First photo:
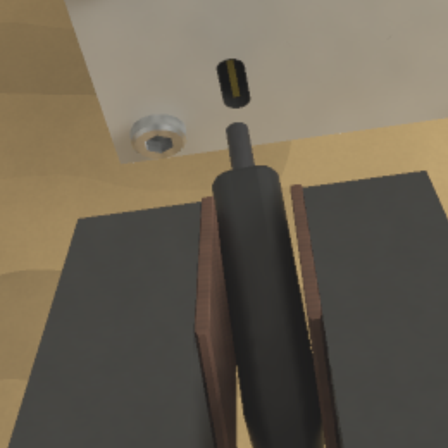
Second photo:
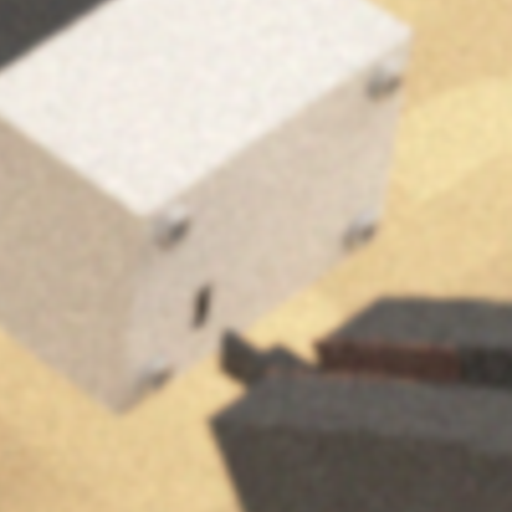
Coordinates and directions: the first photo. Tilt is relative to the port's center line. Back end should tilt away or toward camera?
away
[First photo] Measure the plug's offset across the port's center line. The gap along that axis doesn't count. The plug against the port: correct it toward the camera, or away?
toward the camera
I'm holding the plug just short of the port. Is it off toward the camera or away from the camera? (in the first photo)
It's off away from the camera.
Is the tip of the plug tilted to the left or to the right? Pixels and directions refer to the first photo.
The tip is tilted to the left.
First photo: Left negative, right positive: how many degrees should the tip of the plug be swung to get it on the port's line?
2°
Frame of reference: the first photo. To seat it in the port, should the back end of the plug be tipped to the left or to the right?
left
